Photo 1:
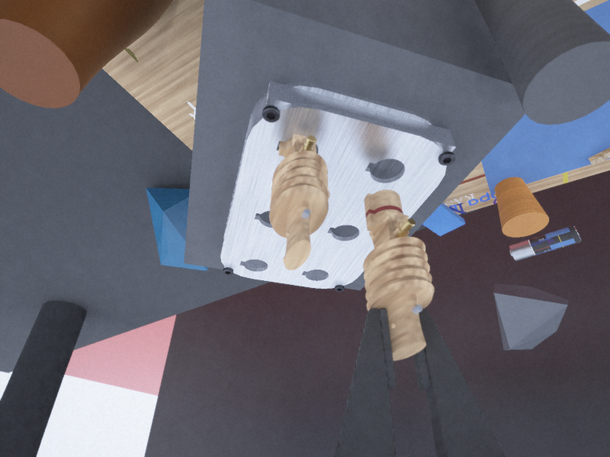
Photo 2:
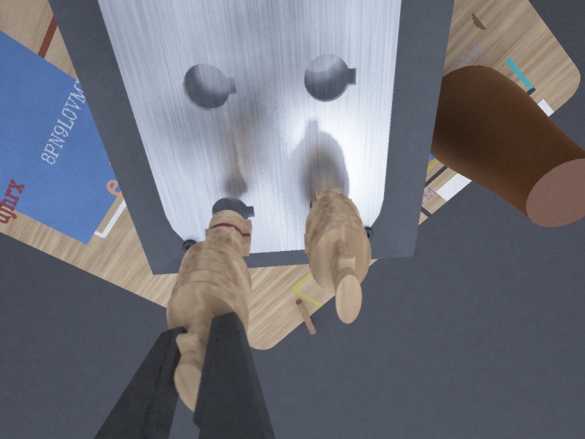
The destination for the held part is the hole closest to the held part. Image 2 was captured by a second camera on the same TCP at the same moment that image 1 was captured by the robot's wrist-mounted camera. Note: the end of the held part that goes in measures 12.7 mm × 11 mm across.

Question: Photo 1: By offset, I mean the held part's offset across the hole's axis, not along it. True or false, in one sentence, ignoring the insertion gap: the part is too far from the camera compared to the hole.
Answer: True, it is too far from the camera.

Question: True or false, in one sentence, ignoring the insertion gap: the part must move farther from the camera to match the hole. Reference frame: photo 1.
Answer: False, it must not move farther from the camera.

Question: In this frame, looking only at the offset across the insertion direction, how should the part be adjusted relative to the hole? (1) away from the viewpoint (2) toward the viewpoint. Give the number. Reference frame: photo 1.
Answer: 2

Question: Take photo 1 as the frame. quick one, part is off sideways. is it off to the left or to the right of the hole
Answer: to the left

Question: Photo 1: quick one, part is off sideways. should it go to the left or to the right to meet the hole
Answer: to the right
